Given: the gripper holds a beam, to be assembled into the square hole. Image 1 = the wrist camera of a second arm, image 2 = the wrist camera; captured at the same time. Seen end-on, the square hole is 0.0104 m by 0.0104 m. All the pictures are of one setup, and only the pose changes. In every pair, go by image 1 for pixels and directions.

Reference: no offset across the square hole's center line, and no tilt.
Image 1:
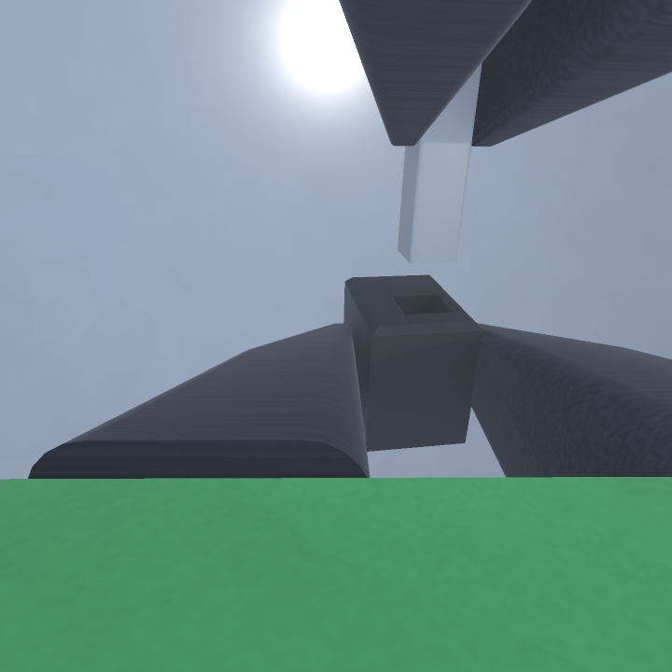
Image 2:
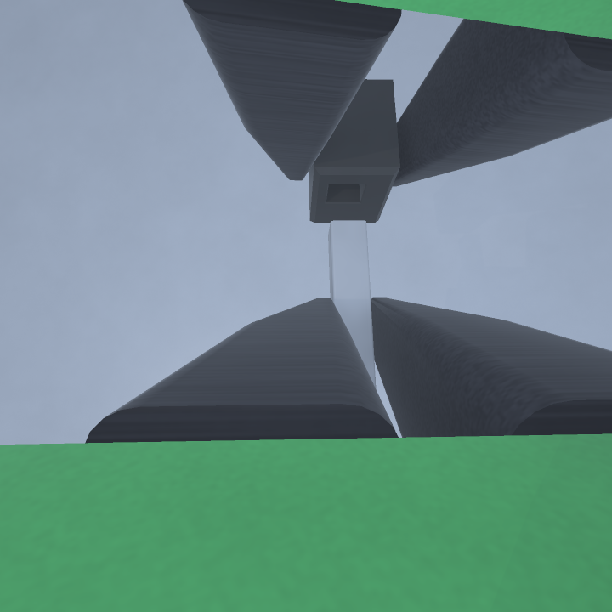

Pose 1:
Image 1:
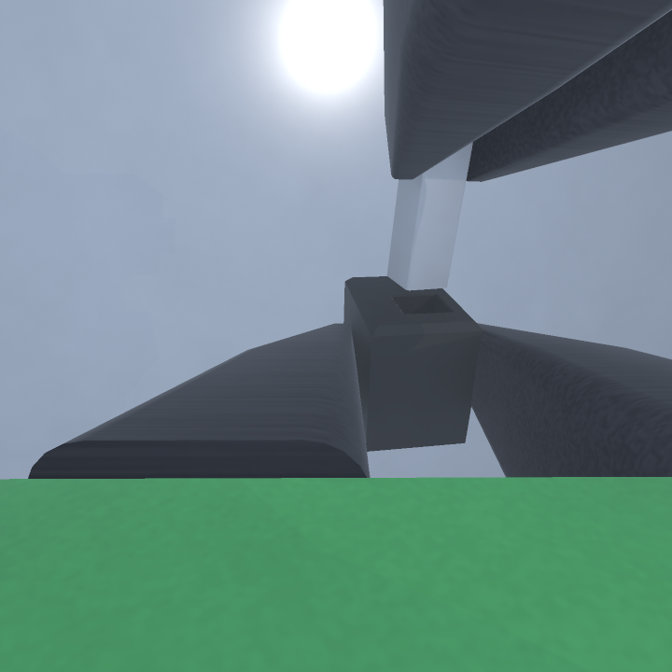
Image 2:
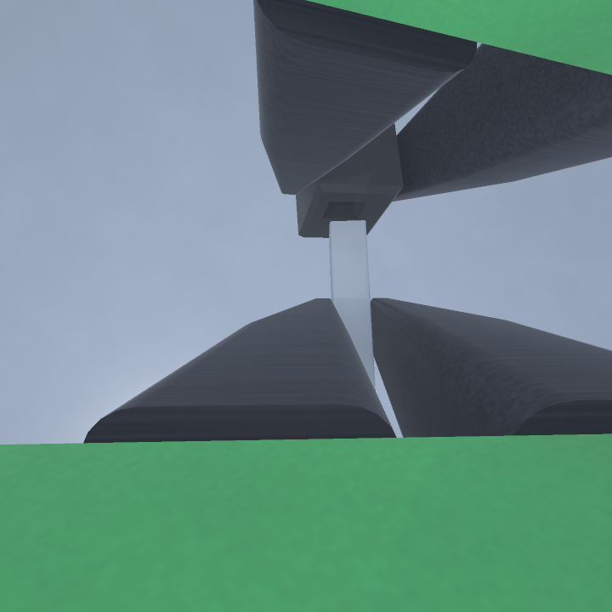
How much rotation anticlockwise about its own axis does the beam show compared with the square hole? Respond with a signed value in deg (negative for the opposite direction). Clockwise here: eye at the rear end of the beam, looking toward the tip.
12
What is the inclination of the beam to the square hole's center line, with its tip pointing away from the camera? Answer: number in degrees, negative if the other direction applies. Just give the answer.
-1
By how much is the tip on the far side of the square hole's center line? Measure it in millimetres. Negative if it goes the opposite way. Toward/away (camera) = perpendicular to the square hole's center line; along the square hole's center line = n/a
1.0
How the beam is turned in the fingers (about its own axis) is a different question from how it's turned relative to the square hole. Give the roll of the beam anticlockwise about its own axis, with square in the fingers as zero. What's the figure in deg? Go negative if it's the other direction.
3
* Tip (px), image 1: (416, 281)

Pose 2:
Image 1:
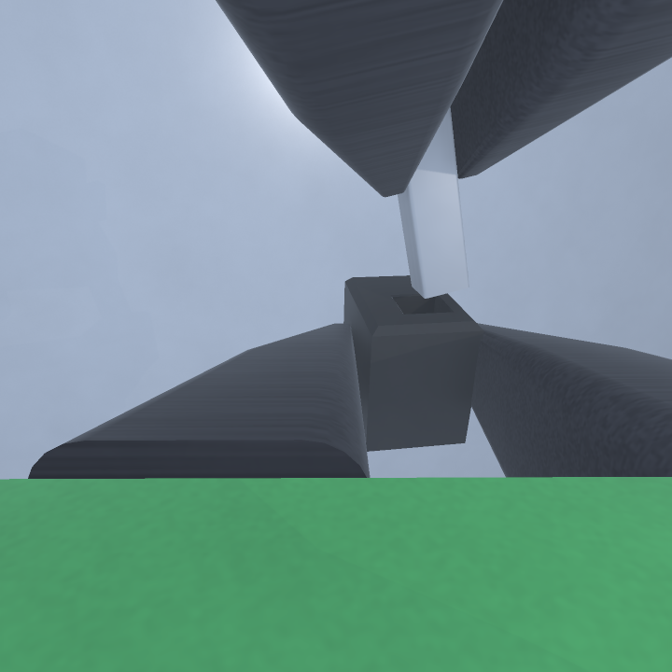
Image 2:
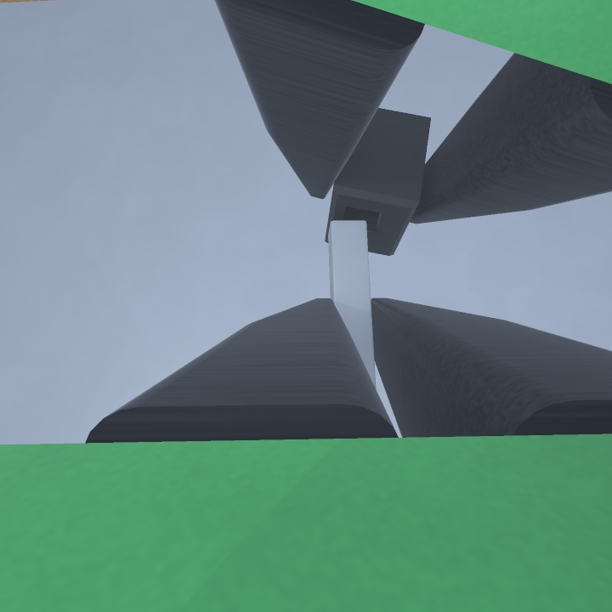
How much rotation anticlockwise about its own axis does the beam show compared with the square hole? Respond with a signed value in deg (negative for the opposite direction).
0
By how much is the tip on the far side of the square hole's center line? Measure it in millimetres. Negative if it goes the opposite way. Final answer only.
1.0
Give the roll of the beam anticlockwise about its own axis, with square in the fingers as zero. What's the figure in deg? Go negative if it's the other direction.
0
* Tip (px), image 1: (439, 286)
